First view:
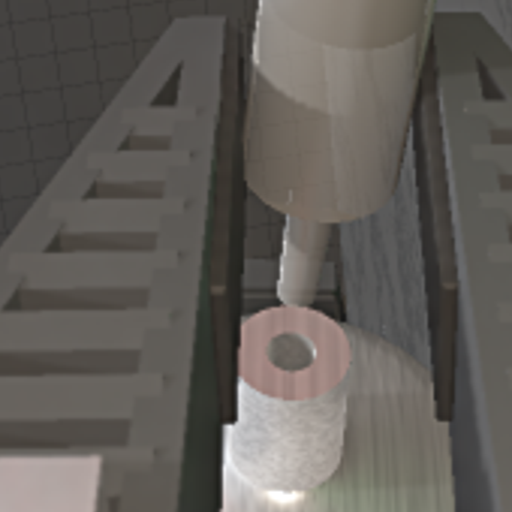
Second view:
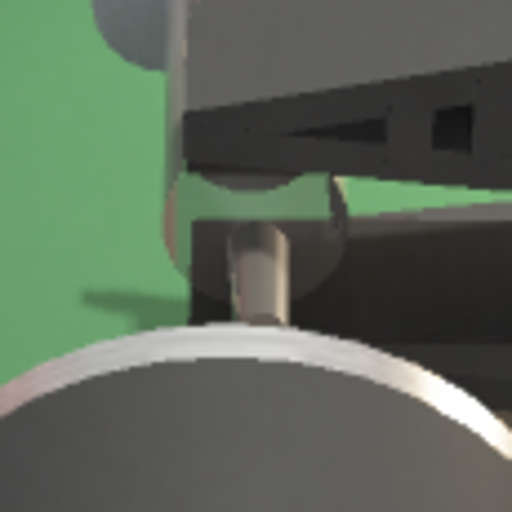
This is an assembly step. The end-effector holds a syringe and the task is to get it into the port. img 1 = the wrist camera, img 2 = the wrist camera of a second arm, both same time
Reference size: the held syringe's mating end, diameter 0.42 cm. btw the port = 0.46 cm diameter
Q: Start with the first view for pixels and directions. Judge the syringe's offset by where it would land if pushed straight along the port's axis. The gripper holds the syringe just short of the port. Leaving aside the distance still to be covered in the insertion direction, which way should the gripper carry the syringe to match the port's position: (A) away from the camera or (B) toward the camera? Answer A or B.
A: A
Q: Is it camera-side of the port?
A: Yes.
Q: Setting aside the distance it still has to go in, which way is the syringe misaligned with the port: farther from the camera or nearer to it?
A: Nearer
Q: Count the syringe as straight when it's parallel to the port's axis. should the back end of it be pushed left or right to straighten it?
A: left
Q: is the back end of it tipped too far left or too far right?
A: right
